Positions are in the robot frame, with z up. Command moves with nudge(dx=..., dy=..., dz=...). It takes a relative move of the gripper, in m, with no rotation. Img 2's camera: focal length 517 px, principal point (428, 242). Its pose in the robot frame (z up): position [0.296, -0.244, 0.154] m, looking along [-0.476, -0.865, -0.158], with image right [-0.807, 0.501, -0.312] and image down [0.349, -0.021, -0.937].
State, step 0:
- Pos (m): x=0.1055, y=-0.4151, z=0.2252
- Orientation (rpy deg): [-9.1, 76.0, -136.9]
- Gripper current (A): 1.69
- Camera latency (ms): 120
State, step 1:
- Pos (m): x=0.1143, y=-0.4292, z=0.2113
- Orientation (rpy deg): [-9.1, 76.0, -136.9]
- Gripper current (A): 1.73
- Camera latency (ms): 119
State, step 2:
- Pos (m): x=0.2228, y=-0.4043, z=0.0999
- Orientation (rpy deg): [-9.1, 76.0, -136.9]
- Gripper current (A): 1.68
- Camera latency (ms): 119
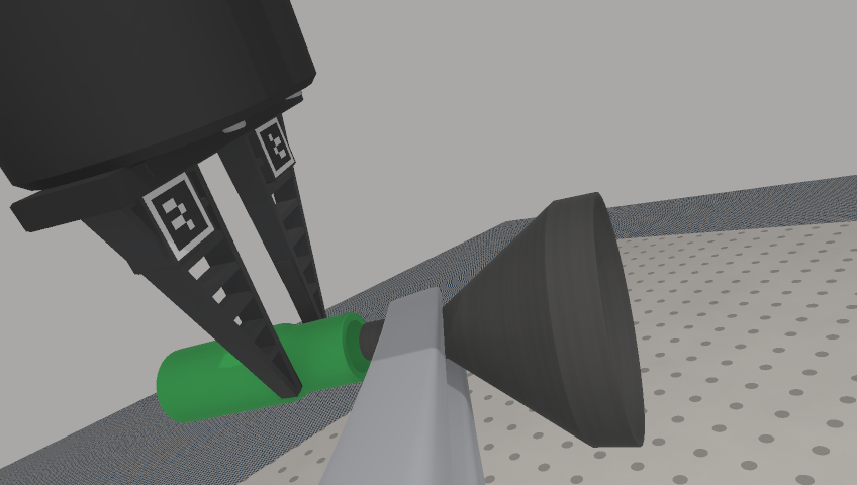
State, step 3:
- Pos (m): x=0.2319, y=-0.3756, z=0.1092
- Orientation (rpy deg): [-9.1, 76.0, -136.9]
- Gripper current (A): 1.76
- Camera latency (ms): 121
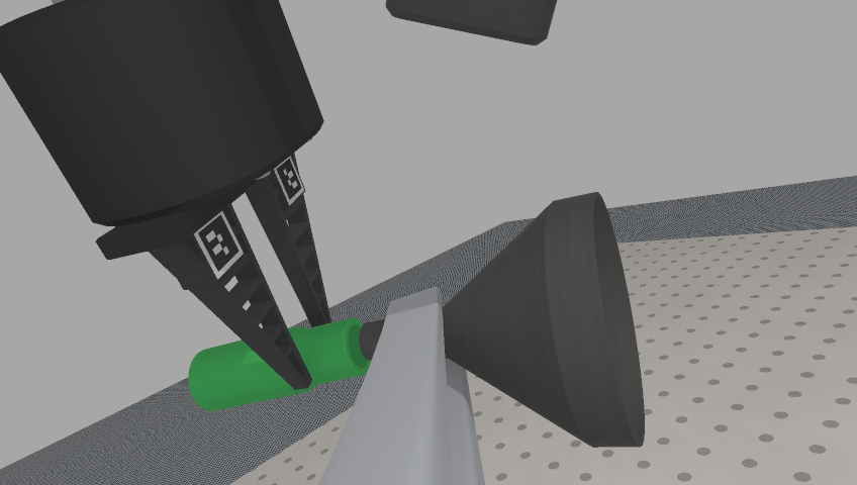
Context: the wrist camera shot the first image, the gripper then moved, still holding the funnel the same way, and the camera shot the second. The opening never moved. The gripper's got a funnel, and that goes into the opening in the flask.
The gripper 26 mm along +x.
nudge(dx=0.0260, dy=0.0000, dz=0.0000)
